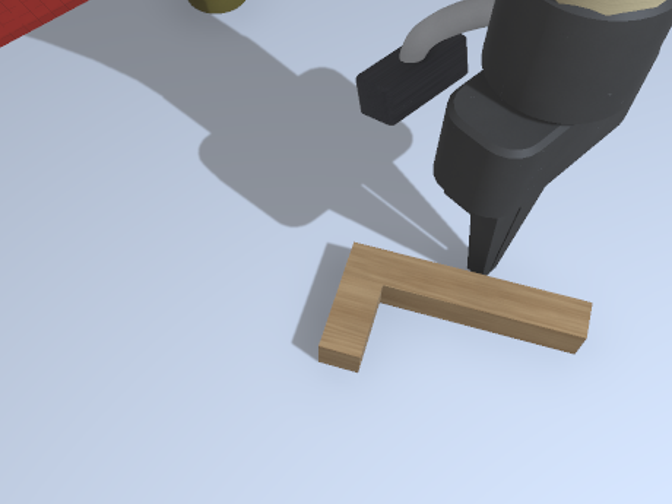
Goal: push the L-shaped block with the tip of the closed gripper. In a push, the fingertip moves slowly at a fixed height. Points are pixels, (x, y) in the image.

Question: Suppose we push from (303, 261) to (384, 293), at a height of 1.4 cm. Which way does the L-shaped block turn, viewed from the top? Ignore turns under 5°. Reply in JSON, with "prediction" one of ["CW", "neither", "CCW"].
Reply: {"prediction": "neither"}
